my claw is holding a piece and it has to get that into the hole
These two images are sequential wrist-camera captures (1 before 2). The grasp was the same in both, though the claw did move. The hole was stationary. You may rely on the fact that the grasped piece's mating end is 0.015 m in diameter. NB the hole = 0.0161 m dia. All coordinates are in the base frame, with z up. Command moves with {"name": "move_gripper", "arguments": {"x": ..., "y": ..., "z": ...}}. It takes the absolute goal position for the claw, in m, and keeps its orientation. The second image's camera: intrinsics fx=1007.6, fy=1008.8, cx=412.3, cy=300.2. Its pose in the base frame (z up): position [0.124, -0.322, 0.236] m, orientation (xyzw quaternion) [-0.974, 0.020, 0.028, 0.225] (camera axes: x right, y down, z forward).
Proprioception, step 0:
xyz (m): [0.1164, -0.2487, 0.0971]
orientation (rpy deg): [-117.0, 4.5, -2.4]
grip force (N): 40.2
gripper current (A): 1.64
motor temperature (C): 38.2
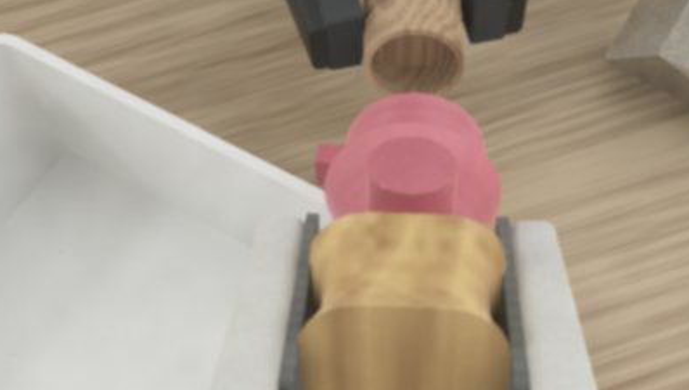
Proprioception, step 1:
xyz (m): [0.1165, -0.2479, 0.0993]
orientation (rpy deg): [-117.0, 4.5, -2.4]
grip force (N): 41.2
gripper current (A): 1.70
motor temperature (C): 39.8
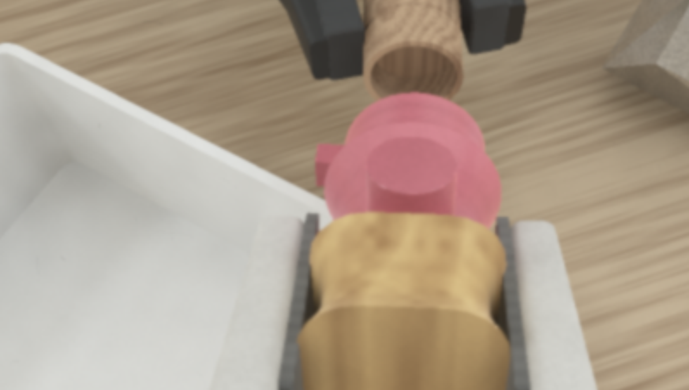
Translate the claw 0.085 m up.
{"name": "move_gripper", "arguments": {"x": 0.1165, "y": -0.2479, "z": 0.1843}}

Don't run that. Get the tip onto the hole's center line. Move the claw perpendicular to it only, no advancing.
{"name": "move_gripper", "arguments": {"x": 0.1162, "y": -0.2481, "z": 0.0973}}

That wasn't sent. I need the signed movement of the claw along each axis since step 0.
[0.0001, 0.0008, 0.0022]
